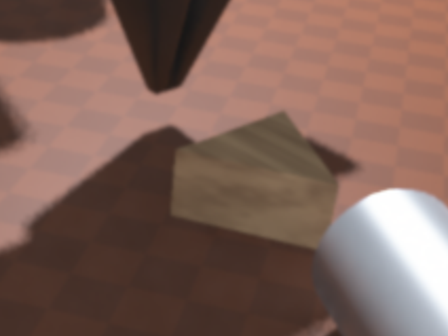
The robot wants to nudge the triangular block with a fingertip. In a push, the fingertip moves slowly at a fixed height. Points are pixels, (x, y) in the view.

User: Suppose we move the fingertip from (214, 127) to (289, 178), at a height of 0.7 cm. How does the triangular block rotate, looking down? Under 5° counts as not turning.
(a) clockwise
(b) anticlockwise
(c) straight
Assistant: a
